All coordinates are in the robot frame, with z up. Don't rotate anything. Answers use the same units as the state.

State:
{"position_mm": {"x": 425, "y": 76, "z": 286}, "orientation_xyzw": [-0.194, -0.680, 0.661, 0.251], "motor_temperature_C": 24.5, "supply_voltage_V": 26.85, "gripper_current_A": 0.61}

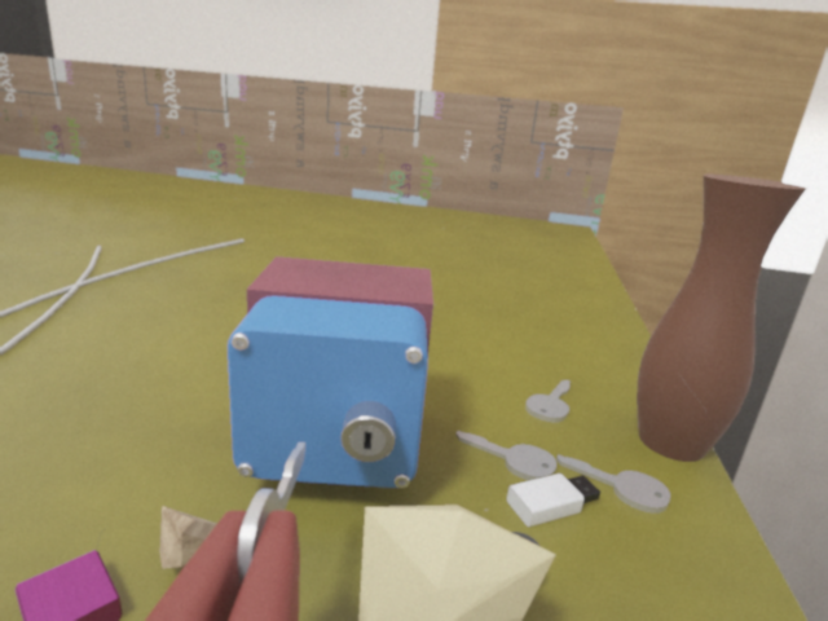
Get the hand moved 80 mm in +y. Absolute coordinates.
{"x": 425, "y": 156, "z": 286}
